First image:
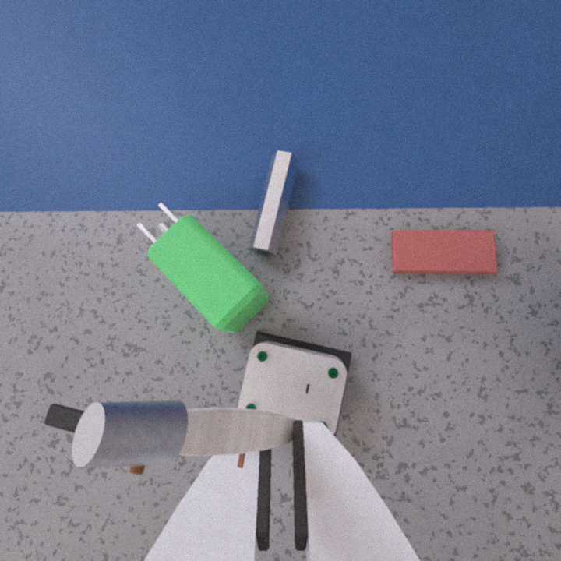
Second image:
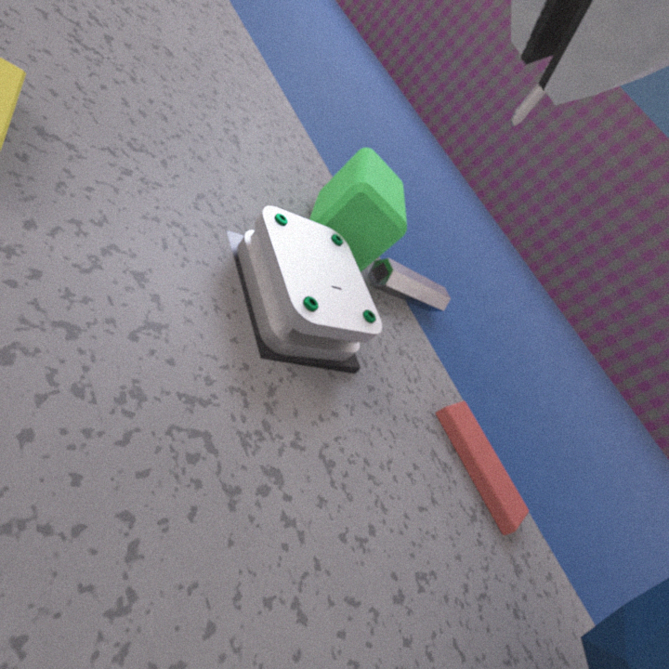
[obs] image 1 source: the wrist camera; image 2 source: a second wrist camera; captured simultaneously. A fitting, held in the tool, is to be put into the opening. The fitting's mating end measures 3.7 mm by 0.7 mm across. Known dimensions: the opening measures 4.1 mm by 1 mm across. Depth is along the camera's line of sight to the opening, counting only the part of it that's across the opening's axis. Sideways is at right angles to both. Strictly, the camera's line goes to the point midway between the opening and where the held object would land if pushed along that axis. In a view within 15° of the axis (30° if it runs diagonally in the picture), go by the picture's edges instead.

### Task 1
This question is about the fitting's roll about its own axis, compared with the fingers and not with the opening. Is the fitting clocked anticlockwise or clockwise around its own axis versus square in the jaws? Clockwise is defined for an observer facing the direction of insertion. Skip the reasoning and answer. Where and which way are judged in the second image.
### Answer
clockwise

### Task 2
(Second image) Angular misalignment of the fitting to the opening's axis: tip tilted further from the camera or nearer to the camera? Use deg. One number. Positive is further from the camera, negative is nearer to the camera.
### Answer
-20

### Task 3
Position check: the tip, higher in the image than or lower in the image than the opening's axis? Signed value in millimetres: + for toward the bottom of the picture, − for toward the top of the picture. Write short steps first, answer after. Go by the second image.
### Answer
Tip at [512, 123], opening at [336, 287]
Gap along the axis ≈ 56.3 mm
Pushed straight in, it lands at [339, 290]
Its miss has a component of 4.0 px toward the bottom of the picture
Scale that way ≈ 3.64 px/mm
Offset = 4.0 / 3.64 = 1.1 mm
Answer: 1.1

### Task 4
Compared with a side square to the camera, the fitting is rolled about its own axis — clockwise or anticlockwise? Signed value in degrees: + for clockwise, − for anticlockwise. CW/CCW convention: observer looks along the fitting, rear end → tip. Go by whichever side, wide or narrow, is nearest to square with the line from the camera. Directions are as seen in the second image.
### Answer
32

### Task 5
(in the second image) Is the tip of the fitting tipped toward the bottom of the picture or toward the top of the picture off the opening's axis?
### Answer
down

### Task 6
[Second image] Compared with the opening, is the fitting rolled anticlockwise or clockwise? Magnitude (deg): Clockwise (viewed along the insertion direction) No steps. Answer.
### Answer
anticlockwise, 6 degrees
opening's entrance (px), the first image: [307, 388]
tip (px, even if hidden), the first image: [303, 429]
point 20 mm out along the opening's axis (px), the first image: [305, 399]
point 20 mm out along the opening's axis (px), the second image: [386, 239]
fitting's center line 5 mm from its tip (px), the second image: [530, 101]
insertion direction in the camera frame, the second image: [-0.62, 0.55, 0.56]
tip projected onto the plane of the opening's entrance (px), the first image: [310, 387]
